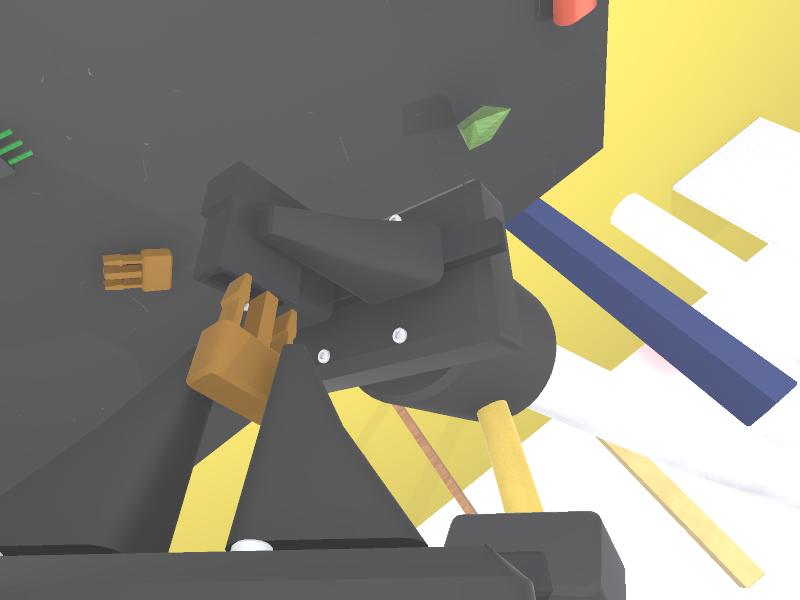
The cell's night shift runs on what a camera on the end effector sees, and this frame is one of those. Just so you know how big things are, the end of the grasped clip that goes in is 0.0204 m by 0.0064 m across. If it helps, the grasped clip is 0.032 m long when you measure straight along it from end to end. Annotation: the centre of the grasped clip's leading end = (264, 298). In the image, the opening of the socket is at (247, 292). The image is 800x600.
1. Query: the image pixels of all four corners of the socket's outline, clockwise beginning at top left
(203, 280), (221, 271), (286, 303), (269, 309)
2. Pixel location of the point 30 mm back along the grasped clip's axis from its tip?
(244, 394)
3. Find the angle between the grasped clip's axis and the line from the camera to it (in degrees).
45°
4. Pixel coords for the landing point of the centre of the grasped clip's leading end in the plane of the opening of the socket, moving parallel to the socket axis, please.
(266, 289)
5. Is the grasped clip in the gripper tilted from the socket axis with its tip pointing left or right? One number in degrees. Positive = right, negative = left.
+2
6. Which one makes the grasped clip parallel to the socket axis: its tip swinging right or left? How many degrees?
Left, 2°
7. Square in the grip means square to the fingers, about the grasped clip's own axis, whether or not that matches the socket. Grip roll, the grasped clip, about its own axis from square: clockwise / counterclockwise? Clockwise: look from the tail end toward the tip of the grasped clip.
Counterclockwise
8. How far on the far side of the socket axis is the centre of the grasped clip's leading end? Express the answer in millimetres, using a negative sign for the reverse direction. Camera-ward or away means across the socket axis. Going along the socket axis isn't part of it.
-3.7
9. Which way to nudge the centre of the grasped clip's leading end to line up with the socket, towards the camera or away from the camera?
Away
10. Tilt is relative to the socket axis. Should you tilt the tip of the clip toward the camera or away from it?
toward
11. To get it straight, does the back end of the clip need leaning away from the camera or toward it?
Away from the camera
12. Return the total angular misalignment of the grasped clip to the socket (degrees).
19°
